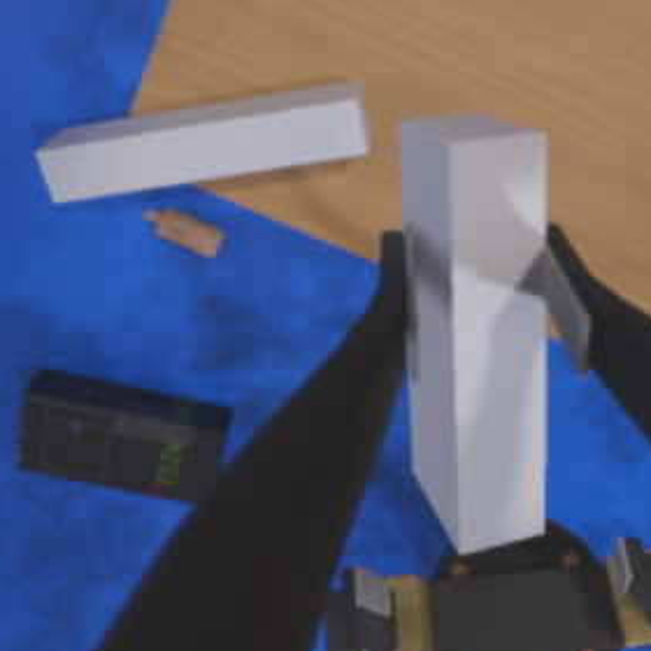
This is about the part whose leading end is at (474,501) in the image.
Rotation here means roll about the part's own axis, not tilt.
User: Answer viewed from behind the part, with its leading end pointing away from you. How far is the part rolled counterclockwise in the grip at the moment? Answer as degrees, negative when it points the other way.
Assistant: 18
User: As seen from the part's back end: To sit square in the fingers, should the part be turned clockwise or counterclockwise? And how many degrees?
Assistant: 18° clockwise
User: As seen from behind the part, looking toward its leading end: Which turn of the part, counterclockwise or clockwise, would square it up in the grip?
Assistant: clockwise
